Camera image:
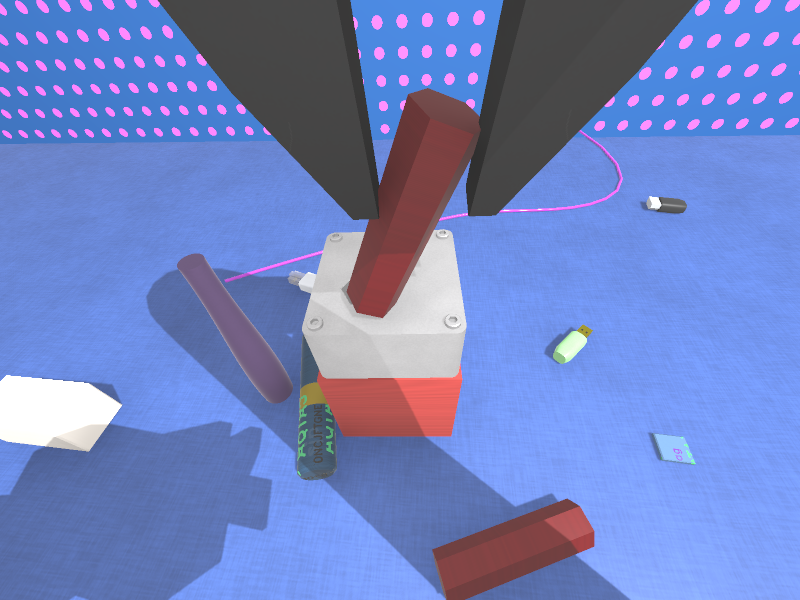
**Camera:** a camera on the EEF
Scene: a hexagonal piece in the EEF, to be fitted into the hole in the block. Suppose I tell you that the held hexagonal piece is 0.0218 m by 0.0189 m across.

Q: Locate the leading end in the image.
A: (371, 297)
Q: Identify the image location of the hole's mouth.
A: (365, 287)
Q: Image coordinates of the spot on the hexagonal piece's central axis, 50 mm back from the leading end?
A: (411, 201)
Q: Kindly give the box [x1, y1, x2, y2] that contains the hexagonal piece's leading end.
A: [347, 279, 394, 317]
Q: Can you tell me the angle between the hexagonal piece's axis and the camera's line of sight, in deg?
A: 40°
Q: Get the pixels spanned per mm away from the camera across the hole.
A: 1.5
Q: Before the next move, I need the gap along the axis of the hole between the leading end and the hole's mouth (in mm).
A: 5 mm
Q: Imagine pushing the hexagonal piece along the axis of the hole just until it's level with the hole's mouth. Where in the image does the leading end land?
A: (373, 305)
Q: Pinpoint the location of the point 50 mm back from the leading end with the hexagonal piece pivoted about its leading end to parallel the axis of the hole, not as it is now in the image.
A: (354, 188)
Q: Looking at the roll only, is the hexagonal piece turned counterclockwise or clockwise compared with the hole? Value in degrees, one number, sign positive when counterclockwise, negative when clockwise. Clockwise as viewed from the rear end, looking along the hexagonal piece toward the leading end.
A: 0
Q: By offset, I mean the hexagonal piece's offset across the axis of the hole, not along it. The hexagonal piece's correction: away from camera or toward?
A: Away from the camera.
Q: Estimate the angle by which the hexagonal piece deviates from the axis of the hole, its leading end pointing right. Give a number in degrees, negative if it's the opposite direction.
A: -20
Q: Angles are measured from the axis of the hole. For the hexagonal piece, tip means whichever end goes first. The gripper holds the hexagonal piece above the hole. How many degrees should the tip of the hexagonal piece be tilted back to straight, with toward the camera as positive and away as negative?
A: +8°
